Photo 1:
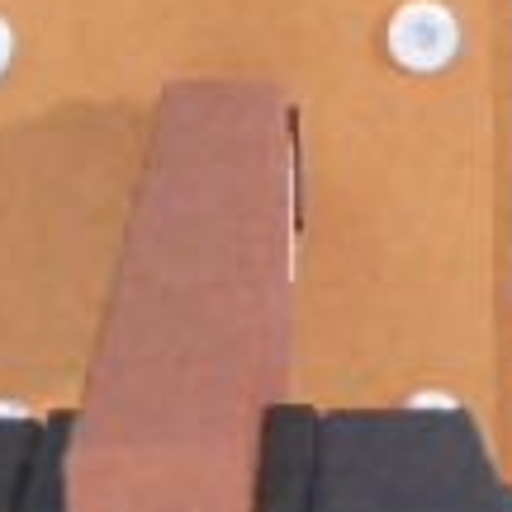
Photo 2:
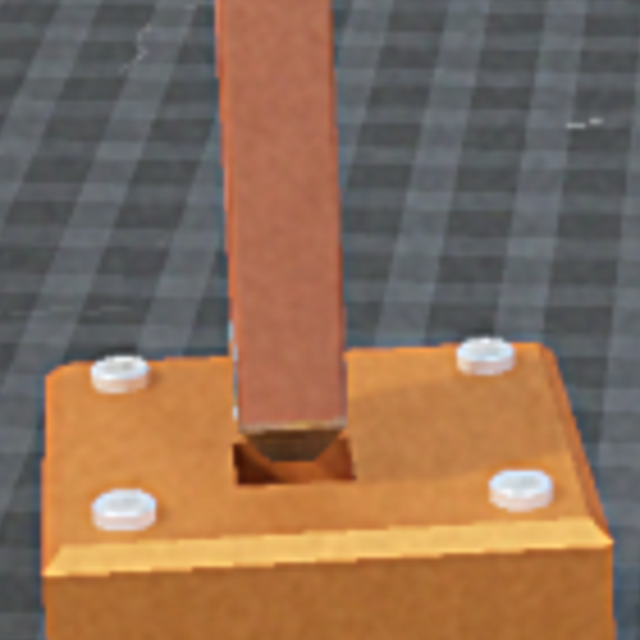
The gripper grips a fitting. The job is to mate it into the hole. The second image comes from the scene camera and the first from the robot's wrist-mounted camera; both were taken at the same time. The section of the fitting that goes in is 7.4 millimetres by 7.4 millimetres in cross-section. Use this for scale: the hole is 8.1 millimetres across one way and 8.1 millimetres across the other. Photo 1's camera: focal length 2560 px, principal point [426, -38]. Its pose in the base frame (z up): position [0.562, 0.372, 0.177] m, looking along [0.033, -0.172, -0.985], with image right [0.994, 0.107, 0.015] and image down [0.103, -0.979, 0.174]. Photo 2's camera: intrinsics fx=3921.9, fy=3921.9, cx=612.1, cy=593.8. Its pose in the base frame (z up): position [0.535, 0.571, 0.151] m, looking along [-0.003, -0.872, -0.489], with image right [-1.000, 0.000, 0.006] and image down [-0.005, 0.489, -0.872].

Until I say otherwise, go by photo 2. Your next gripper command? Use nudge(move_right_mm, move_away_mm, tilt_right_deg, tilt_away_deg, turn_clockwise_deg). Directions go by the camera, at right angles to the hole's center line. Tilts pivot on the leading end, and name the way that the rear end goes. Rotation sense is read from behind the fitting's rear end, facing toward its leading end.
nudge(0.0, 0.0, 0, 0, 0)
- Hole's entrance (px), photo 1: [233, 170]
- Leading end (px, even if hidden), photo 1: [233, 174]
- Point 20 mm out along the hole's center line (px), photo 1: [211, 298]
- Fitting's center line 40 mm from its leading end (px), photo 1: [186, 475]
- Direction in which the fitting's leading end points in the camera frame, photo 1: [-0.02, -0.26, 0.97]
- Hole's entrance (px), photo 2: [293, 461]
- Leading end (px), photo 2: [292, 453]
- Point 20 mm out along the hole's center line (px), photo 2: [281, 183]
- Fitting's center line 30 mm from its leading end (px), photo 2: [272, 28]
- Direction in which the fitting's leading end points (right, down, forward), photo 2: [0.01, 0.91, 0.41]
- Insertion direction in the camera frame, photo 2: [0.01, 0.91, 0.41]
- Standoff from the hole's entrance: 0.6 mm
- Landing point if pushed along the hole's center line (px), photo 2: [292, 461]
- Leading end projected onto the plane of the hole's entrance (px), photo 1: [234, 171]
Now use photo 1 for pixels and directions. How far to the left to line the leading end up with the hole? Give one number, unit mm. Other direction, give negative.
0.0
